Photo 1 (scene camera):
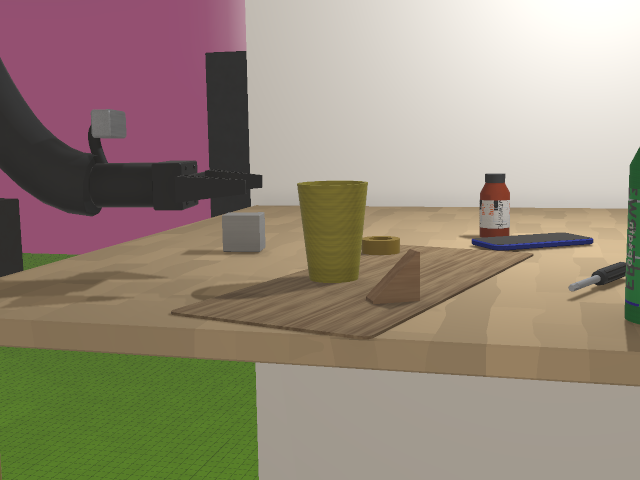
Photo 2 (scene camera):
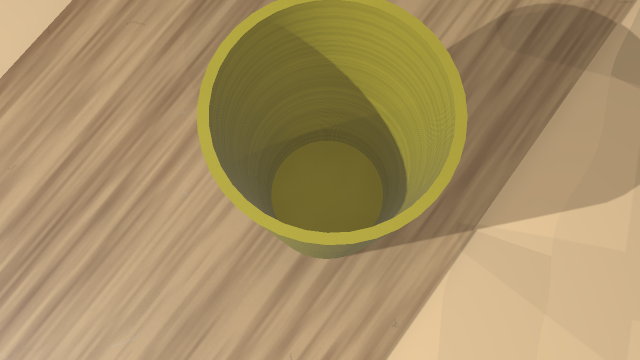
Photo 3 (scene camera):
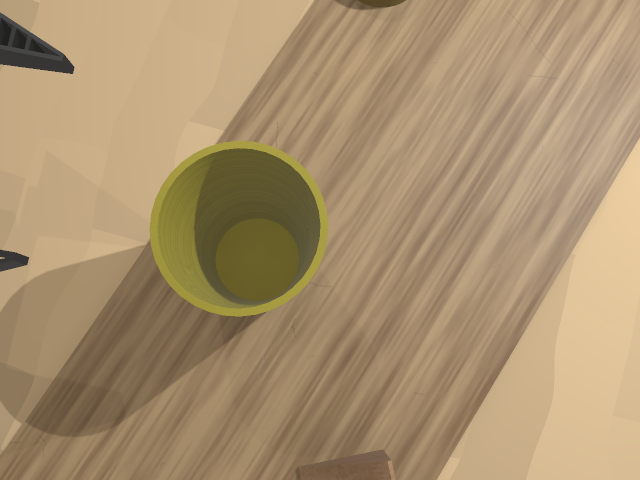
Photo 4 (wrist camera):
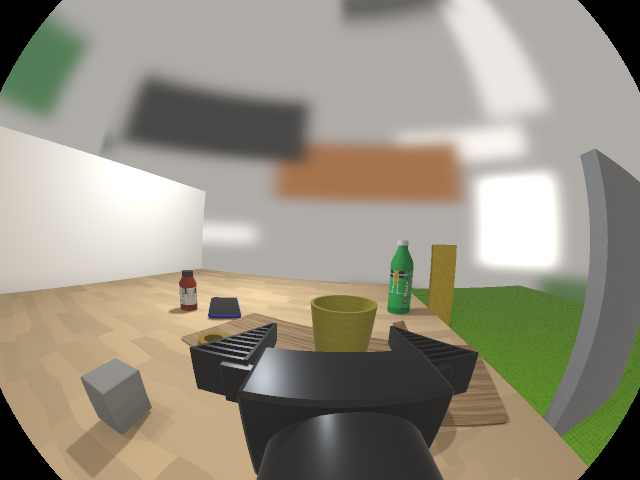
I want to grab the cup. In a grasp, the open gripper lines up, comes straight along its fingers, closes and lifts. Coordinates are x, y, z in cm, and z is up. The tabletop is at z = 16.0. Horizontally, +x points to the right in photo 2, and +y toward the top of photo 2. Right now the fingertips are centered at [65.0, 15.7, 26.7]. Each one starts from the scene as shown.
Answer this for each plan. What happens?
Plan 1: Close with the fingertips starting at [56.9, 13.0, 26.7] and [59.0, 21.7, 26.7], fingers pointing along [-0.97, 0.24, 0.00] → A finger hits the cup on the way in.
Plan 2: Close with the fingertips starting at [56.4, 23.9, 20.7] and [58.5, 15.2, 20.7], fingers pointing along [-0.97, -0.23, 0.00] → It's held firmly, and lifts cleanly.
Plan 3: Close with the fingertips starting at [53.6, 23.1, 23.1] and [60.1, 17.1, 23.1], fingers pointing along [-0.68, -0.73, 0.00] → It's held firmly, and lifts cleanly.
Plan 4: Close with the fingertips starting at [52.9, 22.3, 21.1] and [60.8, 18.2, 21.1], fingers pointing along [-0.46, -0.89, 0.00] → It's held firmly, and lifts cleanly.
